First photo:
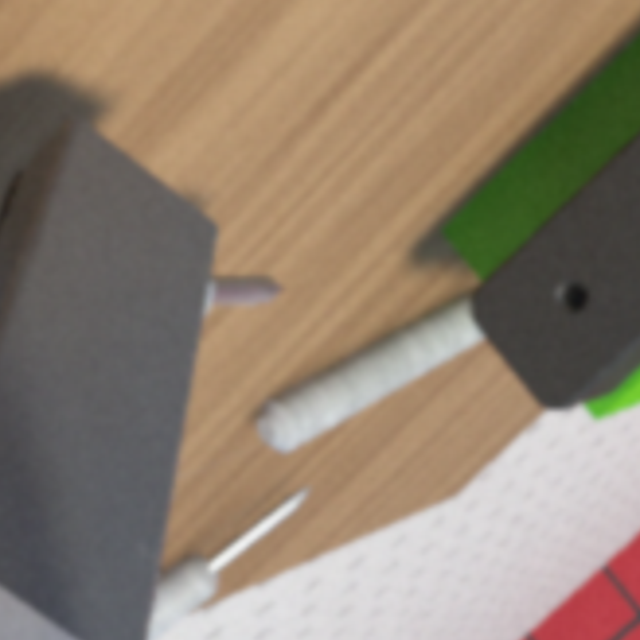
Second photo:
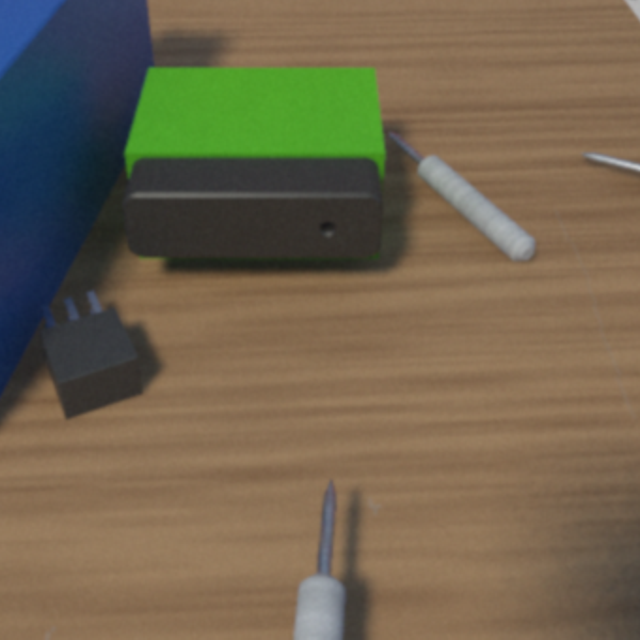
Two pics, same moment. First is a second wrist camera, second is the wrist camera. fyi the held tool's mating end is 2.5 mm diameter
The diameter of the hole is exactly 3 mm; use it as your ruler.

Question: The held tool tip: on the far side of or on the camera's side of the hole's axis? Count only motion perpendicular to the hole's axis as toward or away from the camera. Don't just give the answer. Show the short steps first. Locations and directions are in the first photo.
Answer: The first photo: leading end at [282, 288], hole at [572, 296]
The second photo: leading end at [331, 479], hole at [327, 228]
Let g be the gap along the axis, d the offset away from the first photo's camera, and s the offset downward in the first photo
s ≈ -5.9 mm
In the first photo it looks 25.3 mm out along the axis: 0.36 g + 0.93 d + 0.03 s = 25.3
In the second photo it looks 43.4 mm out along the axis: 0.61 g + 0.43 d - 0.66 s = 43.4
Solving: g = 62.5 mm, d = 3.2 mm
=> far side
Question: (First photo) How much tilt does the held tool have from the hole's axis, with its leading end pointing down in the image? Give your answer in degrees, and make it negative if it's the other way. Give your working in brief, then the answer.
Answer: Leading end at [282, 288]
10 mm back along its center line: [232, 289]
If it were straight, that would be at [225, 296]
The difference has a component of 6.0 px up in the image
At about 11.77 px/mm, that's 6.0 / 11.77 = 0.5 mm
Its rear end leans asin(0.5 / 10) = 3° that way, so its leading end points down in the image
=> 3
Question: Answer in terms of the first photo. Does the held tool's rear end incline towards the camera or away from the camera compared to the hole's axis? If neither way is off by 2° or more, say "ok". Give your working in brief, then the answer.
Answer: If it were straight, the held tool would be seen about 29° from end-on
It's seen about 25° from end-on
Its rear end leans 29 - 25 = 4° towards the camera, so its leading end points away from the camera
=> towards
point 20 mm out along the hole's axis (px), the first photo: [506, 310]
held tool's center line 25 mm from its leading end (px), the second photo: [320, 615]
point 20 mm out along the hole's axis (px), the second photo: [329, 289]
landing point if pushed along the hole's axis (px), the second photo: [326, 252]
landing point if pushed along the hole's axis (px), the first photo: [537, 251]
